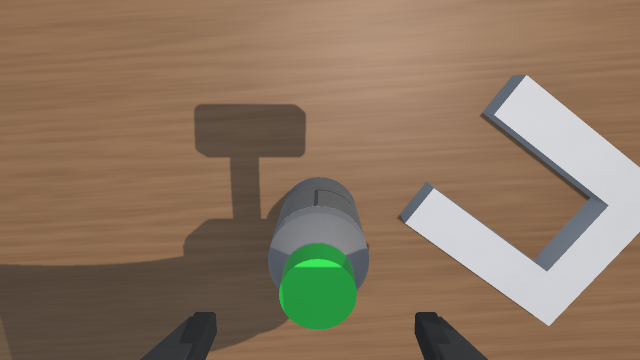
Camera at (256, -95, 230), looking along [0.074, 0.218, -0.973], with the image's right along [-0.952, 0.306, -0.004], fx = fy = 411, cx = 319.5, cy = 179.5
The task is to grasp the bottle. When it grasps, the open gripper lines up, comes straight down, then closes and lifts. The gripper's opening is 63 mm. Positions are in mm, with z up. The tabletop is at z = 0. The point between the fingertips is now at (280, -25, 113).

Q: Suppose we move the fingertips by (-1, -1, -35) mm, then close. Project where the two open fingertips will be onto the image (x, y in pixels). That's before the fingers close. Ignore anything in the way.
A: (240, 269) and (397, 269)

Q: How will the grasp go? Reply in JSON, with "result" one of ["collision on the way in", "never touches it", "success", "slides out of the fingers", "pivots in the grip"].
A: {"result": "success"}
